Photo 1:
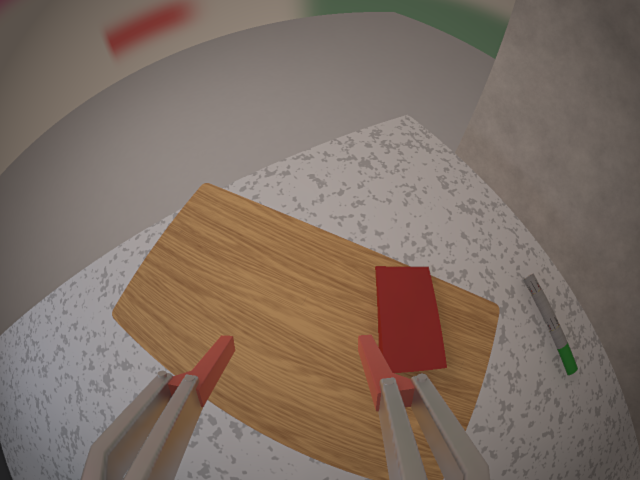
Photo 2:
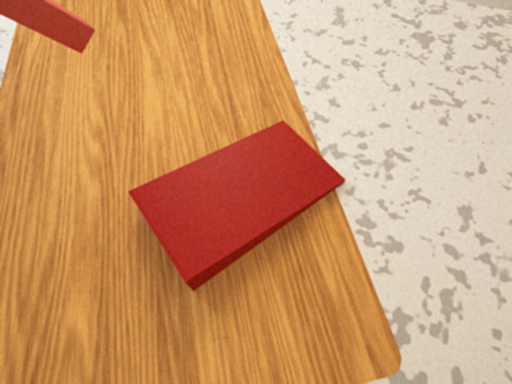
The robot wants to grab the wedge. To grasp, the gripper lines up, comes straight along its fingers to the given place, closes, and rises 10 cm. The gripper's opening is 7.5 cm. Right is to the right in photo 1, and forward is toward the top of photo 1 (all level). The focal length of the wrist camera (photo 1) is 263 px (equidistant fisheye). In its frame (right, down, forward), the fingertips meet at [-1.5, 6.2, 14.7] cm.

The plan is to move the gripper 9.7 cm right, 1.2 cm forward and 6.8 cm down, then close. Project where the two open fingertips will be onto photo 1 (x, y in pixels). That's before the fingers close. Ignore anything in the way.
[372, 339] and [450, 330]

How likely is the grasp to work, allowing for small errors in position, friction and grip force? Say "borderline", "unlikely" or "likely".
borderline
